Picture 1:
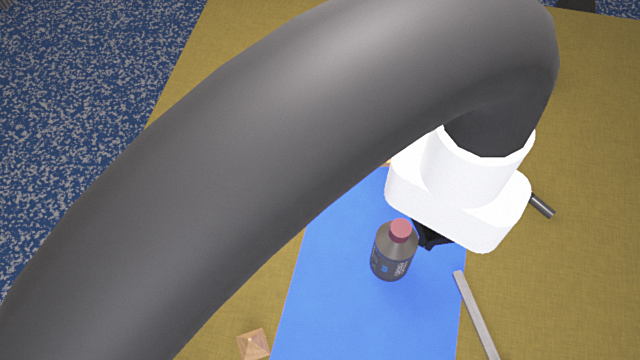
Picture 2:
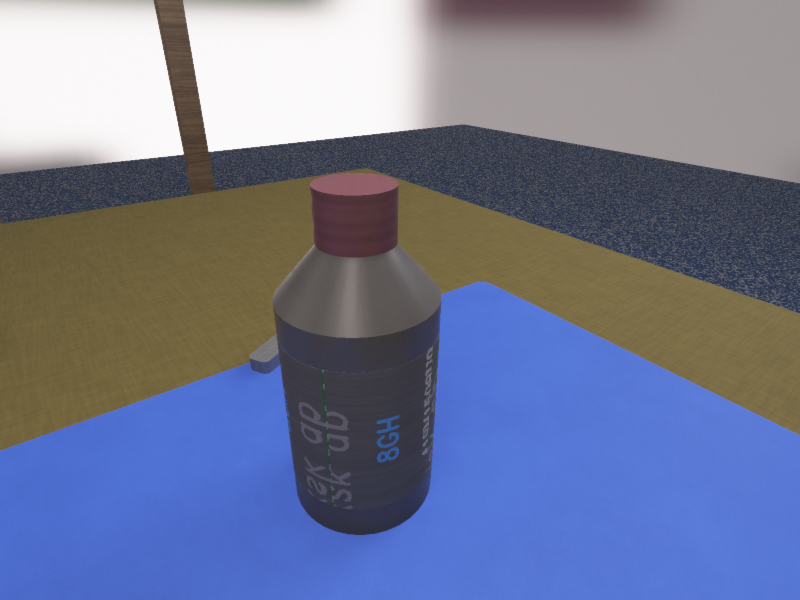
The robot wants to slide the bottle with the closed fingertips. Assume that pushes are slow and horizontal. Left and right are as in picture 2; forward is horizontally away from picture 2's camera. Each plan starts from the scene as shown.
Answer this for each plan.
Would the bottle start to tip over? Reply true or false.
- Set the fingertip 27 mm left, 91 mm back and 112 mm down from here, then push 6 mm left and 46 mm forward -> true
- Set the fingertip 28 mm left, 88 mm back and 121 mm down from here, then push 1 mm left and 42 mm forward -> true
